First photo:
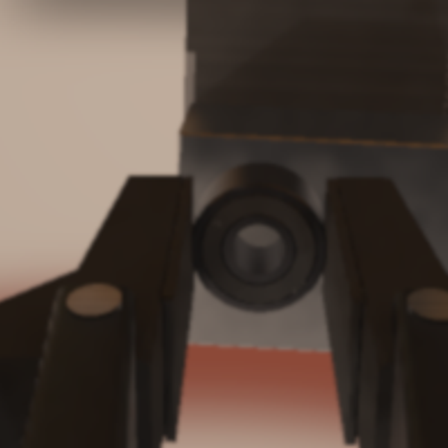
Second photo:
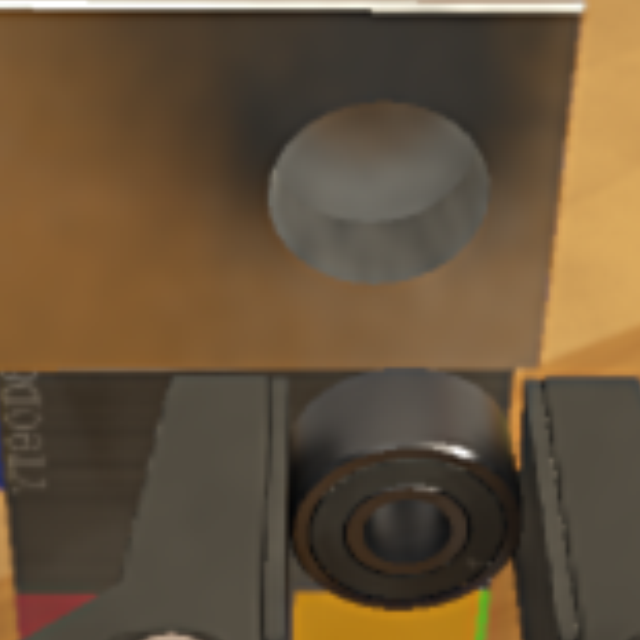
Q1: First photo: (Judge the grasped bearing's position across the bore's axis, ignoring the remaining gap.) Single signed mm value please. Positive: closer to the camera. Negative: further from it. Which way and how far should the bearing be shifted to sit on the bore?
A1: -11
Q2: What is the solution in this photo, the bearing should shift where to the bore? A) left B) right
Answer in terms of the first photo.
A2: B
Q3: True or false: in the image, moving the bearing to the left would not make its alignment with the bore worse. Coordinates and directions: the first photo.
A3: False
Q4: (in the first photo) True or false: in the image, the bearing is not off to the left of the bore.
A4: False
